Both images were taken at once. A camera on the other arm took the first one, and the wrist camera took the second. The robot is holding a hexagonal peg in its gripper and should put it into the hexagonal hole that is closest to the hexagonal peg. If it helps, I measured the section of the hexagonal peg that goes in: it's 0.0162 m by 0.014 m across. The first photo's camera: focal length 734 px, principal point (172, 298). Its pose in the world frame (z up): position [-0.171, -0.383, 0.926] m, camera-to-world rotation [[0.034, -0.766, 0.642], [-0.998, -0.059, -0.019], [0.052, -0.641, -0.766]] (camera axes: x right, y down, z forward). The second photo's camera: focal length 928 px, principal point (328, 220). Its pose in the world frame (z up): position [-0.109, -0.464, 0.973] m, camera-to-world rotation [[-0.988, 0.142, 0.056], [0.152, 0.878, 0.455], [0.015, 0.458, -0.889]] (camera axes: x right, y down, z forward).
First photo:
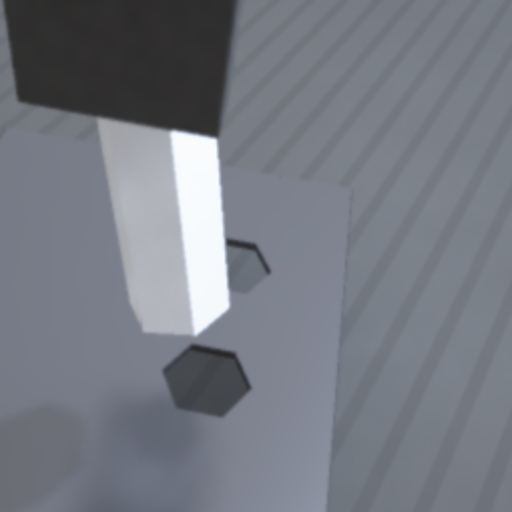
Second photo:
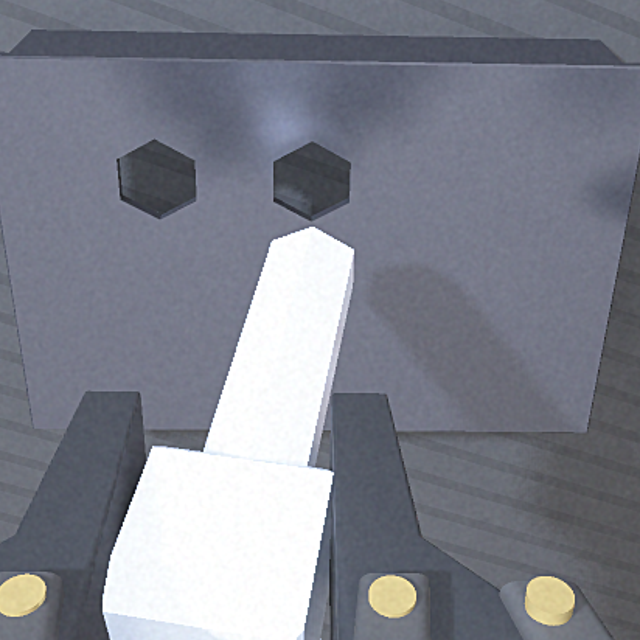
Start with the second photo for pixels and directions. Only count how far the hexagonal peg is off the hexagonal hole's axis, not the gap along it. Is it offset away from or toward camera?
Away
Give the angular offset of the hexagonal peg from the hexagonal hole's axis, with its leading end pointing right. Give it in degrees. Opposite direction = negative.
10
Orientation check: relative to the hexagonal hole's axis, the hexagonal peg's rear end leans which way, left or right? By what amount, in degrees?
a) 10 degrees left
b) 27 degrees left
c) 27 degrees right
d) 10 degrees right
a
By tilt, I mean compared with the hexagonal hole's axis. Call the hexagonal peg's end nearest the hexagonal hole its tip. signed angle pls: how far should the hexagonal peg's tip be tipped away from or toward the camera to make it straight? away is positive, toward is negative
+11°
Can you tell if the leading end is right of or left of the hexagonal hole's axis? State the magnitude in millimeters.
right, 0.2 mm
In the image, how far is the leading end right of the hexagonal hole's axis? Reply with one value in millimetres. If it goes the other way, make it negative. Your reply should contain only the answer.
0.2
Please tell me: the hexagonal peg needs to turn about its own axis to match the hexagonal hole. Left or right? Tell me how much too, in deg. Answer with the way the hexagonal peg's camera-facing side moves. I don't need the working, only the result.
0 degrees
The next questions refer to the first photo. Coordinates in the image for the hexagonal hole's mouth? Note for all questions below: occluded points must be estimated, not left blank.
(206, 379)
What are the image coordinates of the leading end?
(178, 304)
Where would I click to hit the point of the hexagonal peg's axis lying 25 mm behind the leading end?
(160, 164)
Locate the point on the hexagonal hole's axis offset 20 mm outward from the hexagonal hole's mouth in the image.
(217, 308)
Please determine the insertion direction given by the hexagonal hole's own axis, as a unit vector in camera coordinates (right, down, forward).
[-0.05, 0.64, 0.77]
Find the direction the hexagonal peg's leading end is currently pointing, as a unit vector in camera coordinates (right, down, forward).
[0.11, 0.78, 0.61]
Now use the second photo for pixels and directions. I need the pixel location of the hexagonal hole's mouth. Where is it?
(311, 182)
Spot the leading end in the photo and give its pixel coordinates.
(313, 263)
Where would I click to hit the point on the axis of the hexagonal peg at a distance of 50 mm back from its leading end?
(246, 514)
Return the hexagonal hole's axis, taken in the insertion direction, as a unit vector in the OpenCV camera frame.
[-0.02, -0.46, 0.89]
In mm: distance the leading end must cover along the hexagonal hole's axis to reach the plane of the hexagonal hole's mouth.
19.5 mm
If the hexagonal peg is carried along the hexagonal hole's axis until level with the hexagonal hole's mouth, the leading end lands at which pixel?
(312, 212)
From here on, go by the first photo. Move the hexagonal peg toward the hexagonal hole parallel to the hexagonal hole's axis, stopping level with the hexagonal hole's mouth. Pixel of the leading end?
(172, 373)
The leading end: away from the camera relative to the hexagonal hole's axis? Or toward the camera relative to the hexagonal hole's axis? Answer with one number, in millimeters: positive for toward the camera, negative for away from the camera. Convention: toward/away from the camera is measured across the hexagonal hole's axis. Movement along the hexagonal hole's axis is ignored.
-0.3
